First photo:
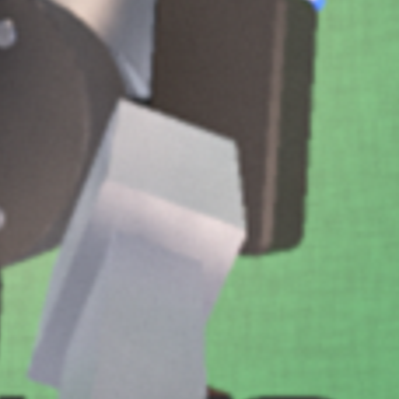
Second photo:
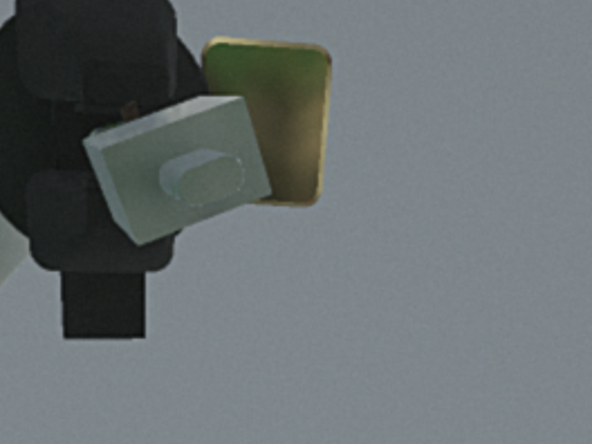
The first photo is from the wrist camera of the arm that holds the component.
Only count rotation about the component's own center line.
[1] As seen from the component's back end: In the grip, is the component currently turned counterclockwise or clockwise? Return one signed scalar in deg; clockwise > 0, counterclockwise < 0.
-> 22
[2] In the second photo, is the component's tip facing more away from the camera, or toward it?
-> toward
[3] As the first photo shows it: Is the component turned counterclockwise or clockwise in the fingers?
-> clockwise
